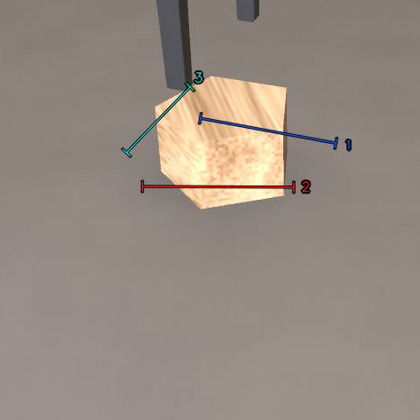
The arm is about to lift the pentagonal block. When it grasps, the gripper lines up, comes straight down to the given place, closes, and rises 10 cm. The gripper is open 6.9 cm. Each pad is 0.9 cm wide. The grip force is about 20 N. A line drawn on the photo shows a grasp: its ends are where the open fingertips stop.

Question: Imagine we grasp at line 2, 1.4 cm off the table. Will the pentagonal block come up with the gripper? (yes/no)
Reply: no
